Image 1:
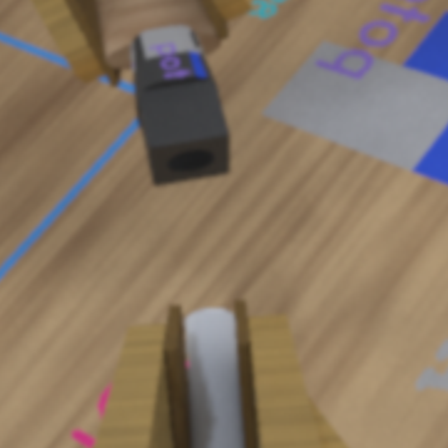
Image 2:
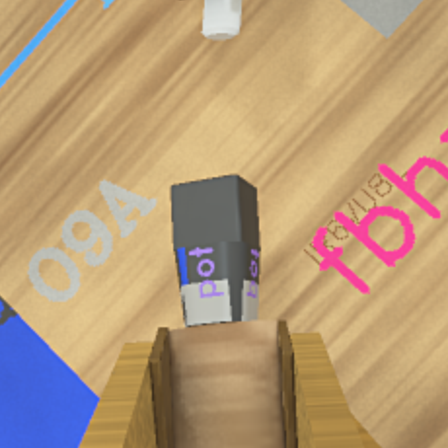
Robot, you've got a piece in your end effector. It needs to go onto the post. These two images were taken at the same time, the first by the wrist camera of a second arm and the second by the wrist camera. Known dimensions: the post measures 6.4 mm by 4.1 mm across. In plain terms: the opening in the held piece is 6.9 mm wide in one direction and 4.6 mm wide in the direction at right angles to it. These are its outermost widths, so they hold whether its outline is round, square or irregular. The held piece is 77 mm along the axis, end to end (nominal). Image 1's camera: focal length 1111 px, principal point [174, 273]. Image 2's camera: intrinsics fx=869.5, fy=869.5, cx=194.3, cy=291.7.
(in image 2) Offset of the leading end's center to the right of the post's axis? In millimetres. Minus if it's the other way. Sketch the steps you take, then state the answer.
Leading end at [213, 186], post at [220, 36]
Gap along the axis ≈ 25.3 mm
Pushed straight on, it lands at [226, 34]
Its miss has a component of 6.0 px to the right
Scale that way ≈ 6.14 px/mm
Offset = 6.0 / 6.14 = 1.0 mm
Answer: 1.0

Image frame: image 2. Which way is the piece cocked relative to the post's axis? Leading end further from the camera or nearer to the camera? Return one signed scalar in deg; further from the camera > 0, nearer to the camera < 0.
3

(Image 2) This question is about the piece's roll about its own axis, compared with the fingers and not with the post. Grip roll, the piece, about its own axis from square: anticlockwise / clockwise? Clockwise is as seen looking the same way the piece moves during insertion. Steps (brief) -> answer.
Across its leading end, its midline runs from [180, 191] to [248, 180]
Square in the fingers, that would run from [177, 188] to [250, 183]
So it's rolled about 20° anticlockwise
Answer: Anticlockwise

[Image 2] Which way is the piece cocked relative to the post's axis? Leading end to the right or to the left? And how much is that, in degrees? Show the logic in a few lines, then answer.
Leading end at [213, 186]
30 mm back along its center line: [224, 375]
If it were straight, that would be at [198, 375]
The difference has a component of 25.8 px to the right
At about 6.49 px/mm, that's 25.8 / 6.49 = 4.0 mm
Its tail end leans asin(4.0 / 30) = 8° that way, so its leading end points to the left
Answer: Left, 8 deg

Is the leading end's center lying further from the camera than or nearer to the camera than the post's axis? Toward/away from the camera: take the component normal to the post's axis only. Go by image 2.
Nearer

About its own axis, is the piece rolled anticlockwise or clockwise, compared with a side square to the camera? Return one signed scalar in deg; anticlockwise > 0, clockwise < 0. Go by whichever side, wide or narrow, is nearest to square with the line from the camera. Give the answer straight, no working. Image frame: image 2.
22
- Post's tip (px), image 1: [210, 313]
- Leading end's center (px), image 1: [191, 161]
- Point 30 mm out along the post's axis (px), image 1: [199, 138]
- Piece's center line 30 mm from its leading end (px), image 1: [156, 18]
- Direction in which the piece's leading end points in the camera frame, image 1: [0.17, 0.81, -0.56]
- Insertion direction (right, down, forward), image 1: [0.04, 0.83, -0.56]
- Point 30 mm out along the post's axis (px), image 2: [205, 216]
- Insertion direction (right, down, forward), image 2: [0.08, -0.99, 0.12]
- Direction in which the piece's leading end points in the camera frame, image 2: [-0.05, -0.99, 0.16]
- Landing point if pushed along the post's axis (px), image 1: [199, 311]
